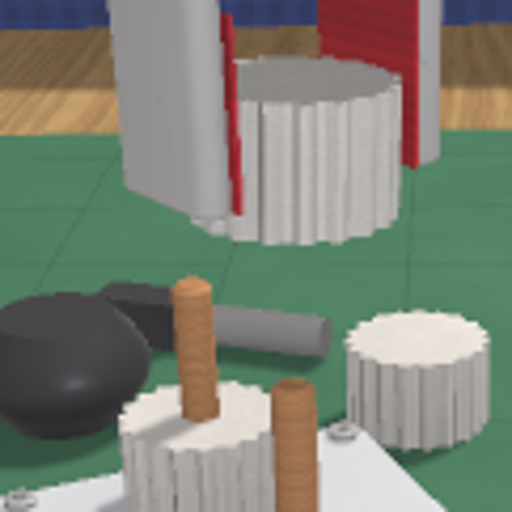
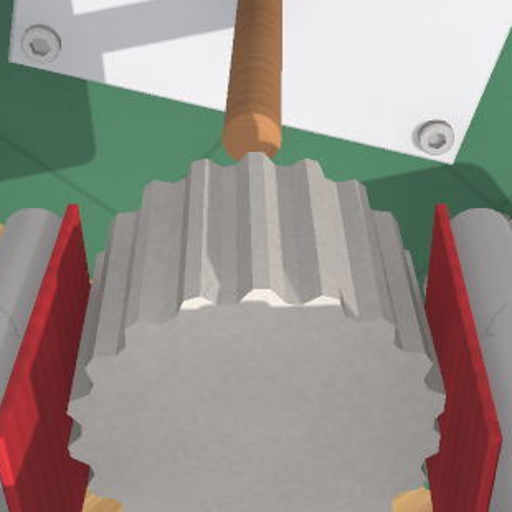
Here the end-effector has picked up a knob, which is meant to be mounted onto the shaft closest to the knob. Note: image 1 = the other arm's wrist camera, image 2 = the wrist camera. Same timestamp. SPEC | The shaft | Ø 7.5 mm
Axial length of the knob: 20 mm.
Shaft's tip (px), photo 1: x=292, y=384
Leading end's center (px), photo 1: x=293, y=212
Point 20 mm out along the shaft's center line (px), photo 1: x=287, y=267
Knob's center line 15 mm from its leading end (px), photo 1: x=292, y=114
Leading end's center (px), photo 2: x=254, y=289
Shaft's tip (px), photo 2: x=251, y=143
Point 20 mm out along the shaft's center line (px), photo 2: x=246, y=235
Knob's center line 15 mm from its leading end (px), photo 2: x=258, y=393
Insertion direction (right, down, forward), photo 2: [0.00, -0.59, 0.81]
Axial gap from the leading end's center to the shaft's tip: 29 mm
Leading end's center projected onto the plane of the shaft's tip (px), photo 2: x=260, y=147
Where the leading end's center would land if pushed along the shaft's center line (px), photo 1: x=300, y=383

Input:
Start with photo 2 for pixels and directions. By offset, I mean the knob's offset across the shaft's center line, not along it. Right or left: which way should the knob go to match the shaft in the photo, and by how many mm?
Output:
Left, 1 mm

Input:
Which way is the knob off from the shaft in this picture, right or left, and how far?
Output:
Right, 1 mm

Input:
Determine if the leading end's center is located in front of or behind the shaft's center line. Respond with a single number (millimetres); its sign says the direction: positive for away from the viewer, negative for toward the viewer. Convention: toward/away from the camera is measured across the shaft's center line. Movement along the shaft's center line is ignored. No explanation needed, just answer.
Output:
0
